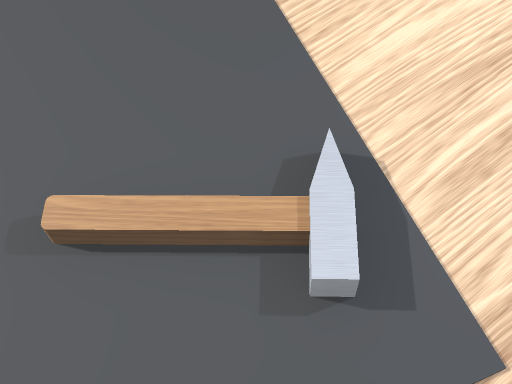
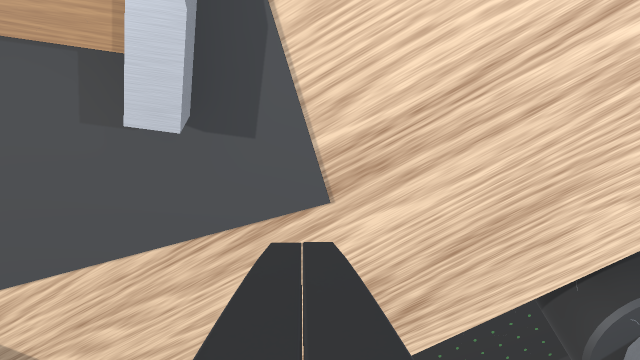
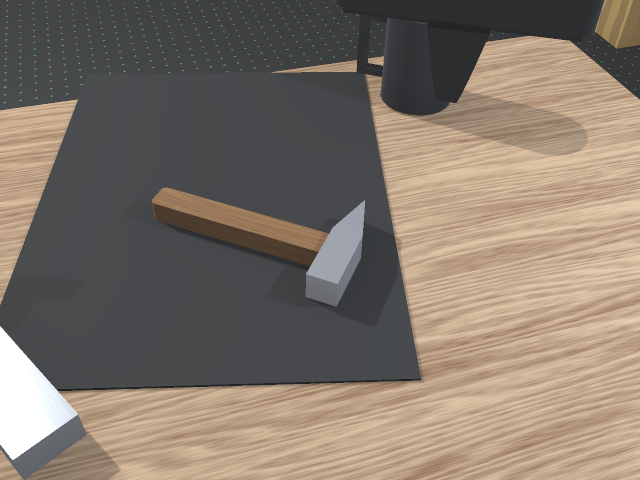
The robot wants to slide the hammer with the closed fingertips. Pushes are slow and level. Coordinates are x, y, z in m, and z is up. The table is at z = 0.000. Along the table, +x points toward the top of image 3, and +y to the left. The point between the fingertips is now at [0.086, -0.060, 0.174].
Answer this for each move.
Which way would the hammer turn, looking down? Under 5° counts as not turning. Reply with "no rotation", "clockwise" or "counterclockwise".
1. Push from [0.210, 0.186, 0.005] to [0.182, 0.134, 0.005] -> no rotation
